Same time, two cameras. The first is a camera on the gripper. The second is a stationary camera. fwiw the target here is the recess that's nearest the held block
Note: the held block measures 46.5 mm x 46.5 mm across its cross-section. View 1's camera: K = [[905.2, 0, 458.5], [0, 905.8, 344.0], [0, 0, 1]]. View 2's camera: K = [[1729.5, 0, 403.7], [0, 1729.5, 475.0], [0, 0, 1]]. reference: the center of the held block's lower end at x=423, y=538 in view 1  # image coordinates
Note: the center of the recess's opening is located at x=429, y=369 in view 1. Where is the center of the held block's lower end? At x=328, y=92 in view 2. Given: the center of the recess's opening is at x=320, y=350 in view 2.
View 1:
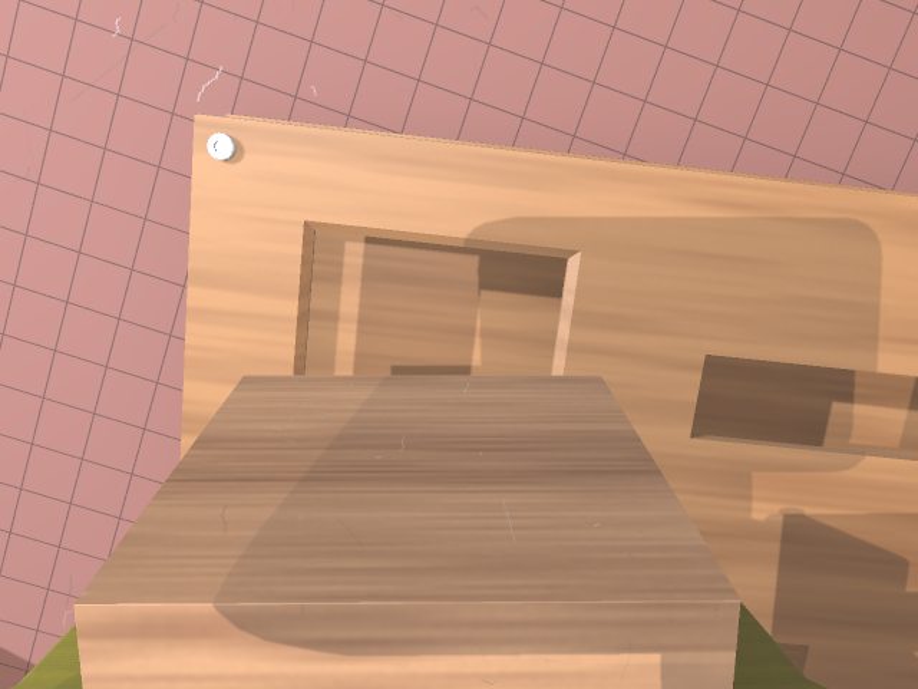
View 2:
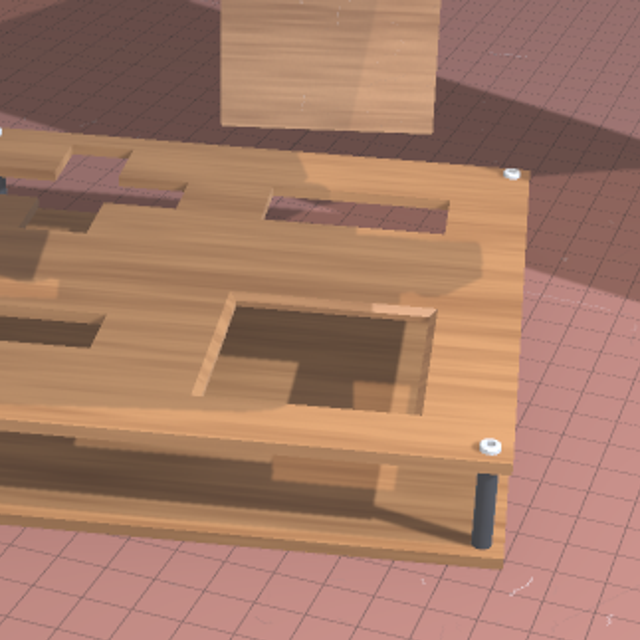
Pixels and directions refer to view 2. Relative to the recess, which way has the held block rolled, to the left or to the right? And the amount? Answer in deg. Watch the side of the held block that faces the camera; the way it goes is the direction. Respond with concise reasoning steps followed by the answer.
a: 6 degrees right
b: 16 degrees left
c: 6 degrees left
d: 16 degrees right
Across its leading end, its midline runs from x=228, y=88 to x=428, y=96
Matched to the recess, that would run from x=229, y=84 to x=428, y=100
So it's rolled about 6° to the right
Answer: a

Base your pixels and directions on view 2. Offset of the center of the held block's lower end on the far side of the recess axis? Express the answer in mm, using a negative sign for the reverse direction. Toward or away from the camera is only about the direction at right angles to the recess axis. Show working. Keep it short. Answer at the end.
View 2: leading end at x=328, y=92, recess at x=320, y=350
View 1: leading end at x=423, y=538, recess at x=429, y=369
Let g be the gap along the axis, d the offset away from view 2's camera, and s the offset to the right in view 2
s ≈ 0.2 mm
In view 2 it looks 59.6 mm out along the axis: 0.88 g + 0.48 d = 59.6
In view 1 it looks 23.2 mm out along the axis: 0.27 g + 0.96 d + 0.04 s = 23.2
Solving: g = 64.4 mm, d = 6.0 mm
Answer: 6.0
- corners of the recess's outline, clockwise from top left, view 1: x=313, y=231, x=569, y=259, x=535, y=496, x=295, y=473
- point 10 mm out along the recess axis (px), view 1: x=428, y=383
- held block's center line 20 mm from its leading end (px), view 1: x=421, y=616
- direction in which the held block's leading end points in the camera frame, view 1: [-0.02, -0.25, 0.97]
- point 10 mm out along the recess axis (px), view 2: x=321, y=314
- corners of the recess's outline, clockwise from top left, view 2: x=236, y=295, x=429, y=311, x=414, y=410, x=200, y=392
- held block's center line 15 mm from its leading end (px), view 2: x=330, y=29
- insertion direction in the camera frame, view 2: [-0.05, 0.84, 0.54]
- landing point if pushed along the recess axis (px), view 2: x=321, y=339
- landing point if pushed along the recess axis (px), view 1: x=428, y=395

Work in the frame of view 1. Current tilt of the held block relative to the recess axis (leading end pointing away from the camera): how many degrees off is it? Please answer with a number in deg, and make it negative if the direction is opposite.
0
